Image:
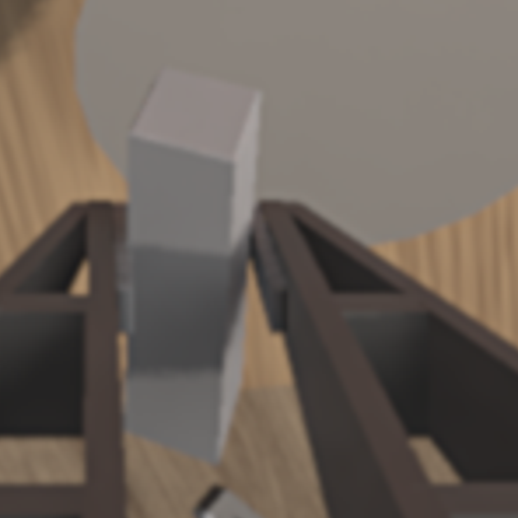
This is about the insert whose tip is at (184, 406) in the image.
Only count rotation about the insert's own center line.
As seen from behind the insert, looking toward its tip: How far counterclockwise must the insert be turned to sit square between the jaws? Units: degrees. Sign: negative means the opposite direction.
21
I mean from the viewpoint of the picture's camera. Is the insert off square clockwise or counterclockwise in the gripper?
clockwise
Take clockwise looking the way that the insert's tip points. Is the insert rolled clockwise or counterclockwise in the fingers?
clockwise
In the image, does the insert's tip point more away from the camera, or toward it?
away
